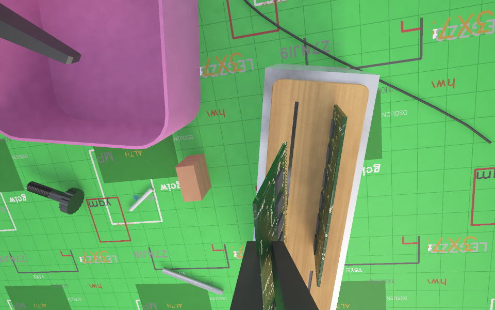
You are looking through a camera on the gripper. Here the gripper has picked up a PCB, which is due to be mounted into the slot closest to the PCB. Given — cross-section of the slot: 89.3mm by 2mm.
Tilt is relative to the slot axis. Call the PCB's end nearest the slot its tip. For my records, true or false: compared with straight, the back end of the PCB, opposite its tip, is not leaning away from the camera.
False
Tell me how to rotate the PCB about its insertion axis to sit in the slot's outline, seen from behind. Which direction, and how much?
Clockwise, 2 degrees
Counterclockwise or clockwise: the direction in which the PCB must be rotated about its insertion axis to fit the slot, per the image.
clockwise
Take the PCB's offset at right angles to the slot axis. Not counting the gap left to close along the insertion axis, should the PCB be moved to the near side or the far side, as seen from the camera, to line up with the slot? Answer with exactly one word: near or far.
near
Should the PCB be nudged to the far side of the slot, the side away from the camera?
No
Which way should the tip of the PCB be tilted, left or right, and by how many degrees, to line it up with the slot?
Left, 12 degrees
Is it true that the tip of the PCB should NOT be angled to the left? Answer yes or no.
no
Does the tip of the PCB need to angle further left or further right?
Further left
